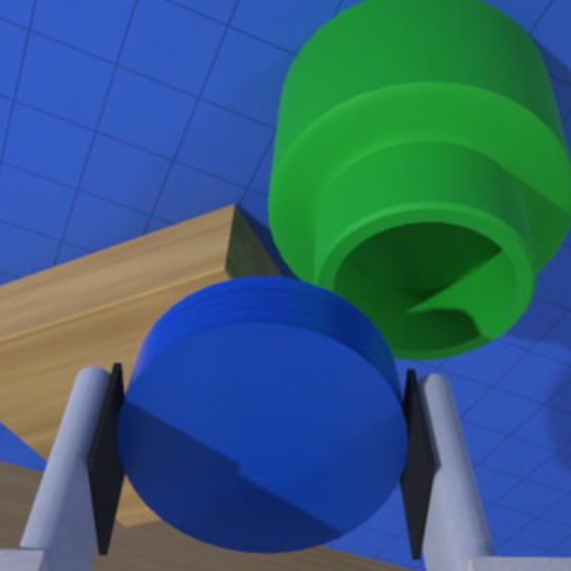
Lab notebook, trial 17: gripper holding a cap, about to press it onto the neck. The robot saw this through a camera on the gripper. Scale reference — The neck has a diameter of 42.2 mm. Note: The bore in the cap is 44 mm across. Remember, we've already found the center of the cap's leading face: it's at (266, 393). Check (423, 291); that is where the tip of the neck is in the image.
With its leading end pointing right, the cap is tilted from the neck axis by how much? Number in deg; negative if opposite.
-3

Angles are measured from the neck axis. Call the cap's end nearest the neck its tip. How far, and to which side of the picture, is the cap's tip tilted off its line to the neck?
3° to the left

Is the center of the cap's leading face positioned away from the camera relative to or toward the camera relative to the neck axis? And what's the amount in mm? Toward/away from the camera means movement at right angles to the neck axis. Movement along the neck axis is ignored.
Away, 7.3 mm

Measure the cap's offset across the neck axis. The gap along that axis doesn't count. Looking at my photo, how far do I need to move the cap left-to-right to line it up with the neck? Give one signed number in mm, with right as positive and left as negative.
+28.9 mm

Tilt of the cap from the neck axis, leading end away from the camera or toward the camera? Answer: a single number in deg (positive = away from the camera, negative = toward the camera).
17

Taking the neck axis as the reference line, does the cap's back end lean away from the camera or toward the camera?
Toward
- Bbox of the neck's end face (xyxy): [317, 209, 532, 360]
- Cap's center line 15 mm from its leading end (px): (262, 444)
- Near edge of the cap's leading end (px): (259, 275)
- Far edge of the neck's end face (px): (415, 360)
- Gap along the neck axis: 19.9 mm
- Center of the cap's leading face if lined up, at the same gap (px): (428, 372)
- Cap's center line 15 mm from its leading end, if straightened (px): (259, 462)
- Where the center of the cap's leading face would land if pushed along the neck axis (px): (274, 314)
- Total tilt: 17°
